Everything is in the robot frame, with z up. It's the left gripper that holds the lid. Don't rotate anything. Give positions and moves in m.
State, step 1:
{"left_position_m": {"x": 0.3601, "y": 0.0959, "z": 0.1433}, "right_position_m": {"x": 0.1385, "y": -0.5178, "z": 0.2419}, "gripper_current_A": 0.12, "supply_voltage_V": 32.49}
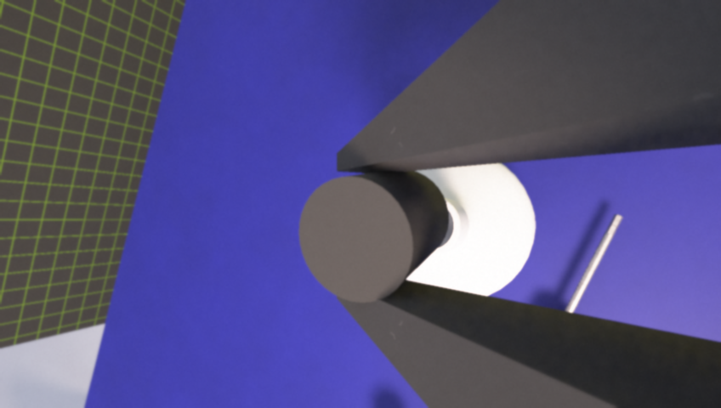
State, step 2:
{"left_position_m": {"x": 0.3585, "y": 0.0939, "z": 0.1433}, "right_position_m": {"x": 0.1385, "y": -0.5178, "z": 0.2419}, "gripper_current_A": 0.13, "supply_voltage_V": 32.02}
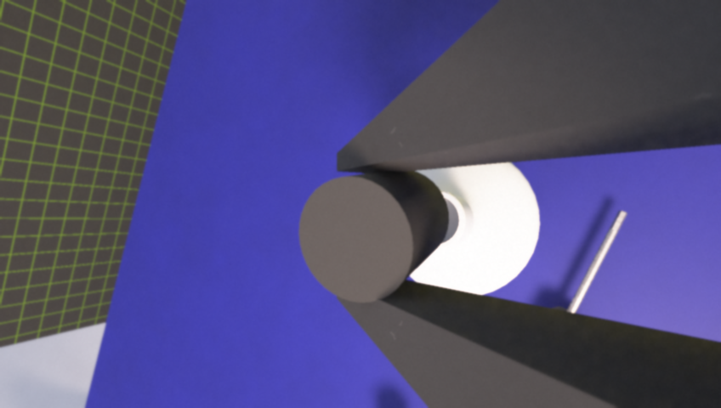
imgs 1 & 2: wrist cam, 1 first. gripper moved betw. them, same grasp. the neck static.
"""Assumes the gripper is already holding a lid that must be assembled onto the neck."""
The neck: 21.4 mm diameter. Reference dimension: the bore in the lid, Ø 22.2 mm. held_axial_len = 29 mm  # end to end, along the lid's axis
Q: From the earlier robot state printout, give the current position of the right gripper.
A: {"x": 0.1385, "y": -0.5178, "z": 0.2419}
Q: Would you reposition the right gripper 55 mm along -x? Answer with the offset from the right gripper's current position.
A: {"x": -0.0550, "y": 0.0000, "z": 0.0000}
